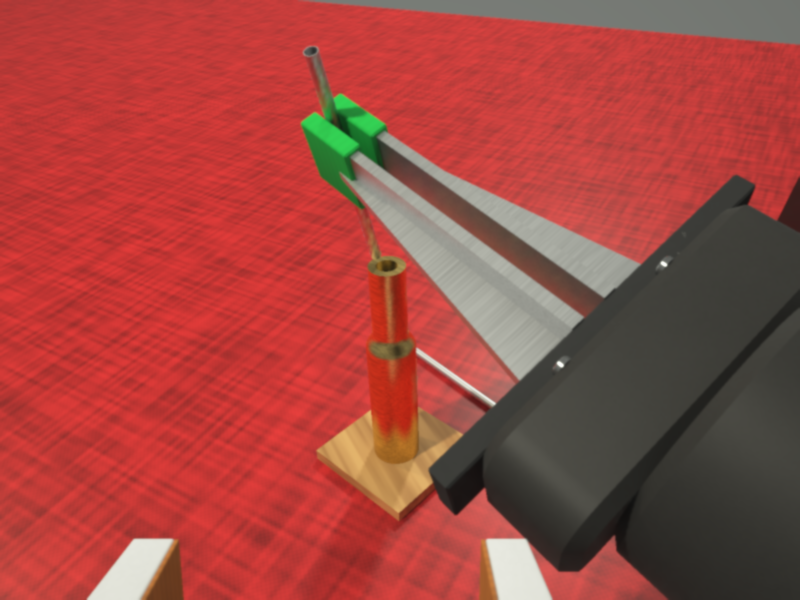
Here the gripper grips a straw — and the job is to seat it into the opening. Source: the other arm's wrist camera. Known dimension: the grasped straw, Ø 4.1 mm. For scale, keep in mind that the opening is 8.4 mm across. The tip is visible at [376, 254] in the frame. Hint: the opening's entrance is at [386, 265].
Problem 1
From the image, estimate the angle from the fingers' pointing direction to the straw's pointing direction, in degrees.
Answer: 90°
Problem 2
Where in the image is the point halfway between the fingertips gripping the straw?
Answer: [330, 136]
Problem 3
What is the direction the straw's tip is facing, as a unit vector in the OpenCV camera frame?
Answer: [0.16, 0.52, 0.84]
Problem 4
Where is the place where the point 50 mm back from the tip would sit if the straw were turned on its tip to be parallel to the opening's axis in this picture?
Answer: [367, 126]
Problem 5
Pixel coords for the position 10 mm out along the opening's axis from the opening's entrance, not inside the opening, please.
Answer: [385, 242]
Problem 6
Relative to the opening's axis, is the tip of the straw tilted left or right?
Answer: Right
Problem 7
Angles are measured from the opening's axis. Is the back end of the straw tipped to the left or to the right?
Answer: left
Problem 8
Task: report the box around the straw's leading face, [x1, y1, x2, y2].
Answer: [370, 250, 381, 259]
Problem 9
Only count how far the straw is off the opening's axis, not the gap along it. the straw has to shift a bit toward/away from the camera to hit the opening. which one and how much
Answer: toward, 4.1 mm
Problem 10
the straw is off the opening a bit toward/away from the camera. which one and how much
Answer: away, 4.1 mm
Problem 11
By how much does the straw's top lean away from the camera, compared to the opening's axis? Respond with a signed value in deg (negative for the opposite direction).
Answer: -23
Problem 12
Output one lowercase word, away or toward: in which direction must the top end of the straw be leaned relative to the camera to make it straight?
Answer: away
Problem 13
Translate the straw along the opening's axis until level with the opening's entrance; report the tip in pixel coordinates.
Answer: [376, 260]
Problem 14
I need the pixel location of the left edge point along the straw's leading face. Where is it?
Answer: [370, 255]
